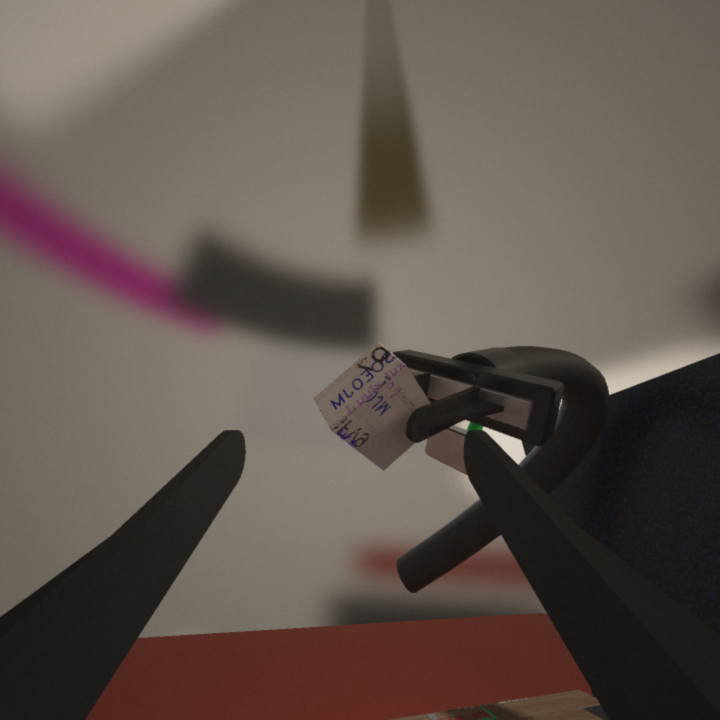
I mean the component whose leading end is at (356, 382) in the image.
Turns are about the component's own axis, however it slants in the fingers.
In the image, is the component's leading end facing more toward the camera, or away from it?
toward
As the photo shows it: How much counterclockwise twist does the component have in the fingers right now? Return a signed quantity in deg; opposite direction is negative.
-21.7
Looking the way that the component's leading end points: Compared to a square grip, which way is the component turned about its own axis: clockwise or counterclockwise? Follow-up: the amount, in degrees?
counterclockwise, 21.7°
